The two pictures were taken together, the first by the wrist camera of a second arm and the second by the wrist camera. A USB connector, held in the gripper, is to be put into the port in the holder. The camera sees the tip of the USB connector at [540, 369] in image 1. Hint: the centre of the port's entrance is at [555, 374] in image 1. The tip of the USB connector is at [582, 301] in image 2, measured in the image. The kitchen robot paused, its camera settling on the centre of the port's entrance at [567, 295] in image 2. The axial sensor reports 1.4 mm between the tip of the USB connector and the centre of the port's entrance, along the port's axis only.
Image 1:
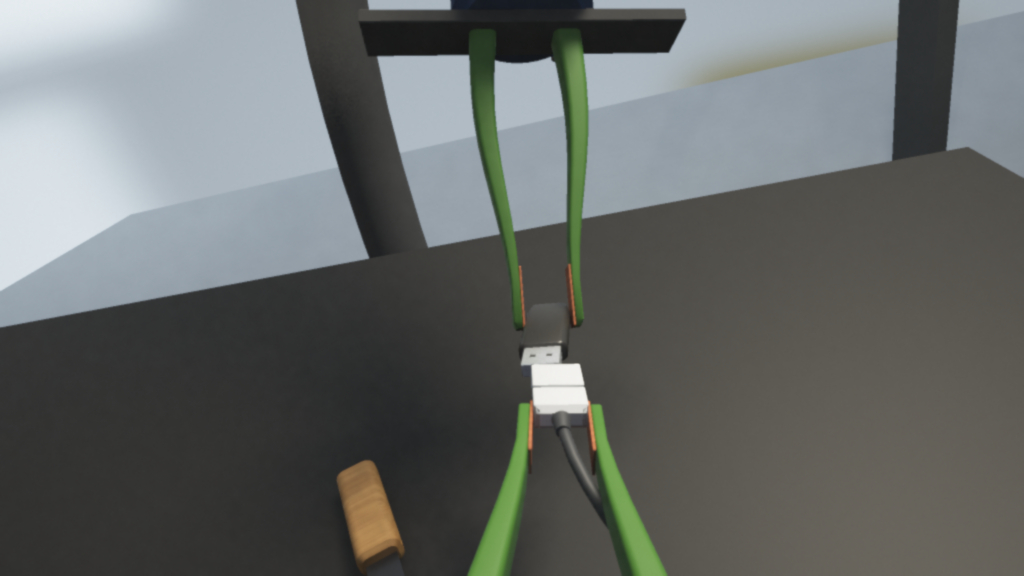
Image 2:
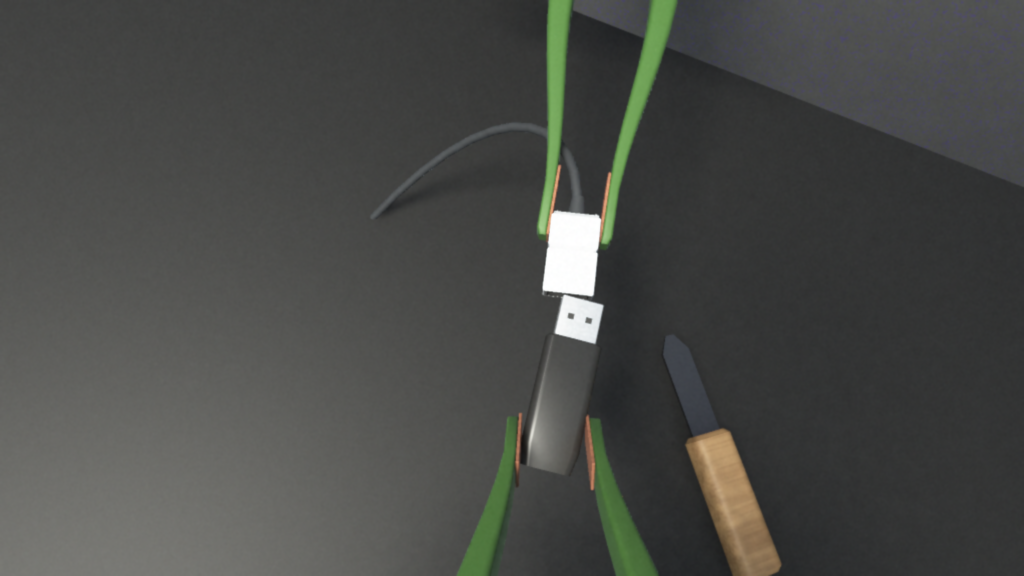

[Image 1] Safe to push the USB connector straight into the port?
No. Swing the USB connector's rear end 6° left, pivoting on its tip. Turn it 7° counterclockwise, as seen from its rear end. Move the USB connector 4.4 mm right and 1.4 mm farther from the camera. Then guide it straight in.
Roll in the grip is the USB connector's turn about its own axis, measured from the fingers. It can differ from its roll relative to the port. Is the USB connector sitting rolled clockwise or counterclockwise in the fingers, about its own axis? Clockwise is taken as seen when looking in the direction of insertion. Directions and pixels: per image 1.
clockwise
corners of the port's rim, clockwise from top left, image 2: [546, 291], [588, 296], [587, 300], [546, 295]
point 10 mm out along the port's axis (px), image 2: [563, 328]
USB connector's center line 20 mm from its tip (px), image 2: [567, 367]
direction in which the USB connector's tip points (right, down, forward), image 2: [0.24, -0.94, 0.25]
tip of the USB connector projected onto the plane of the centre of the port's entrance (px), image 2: [583, 296]
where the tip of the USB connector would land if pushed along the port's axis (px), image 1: [540, 372]
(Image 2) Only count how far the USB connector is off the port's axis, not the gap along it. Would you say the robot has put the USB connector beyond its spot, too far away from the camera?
No
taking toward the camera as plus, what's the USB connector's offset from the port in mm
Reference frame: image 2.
+0.7 mm
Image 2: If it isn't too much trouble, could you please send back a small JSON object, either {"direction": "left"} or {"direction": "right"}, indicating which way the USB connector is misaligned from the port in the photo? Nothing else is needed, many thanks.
{"direction": "right"}
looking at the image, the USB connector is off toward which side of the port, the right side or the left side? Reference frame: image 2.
the right side
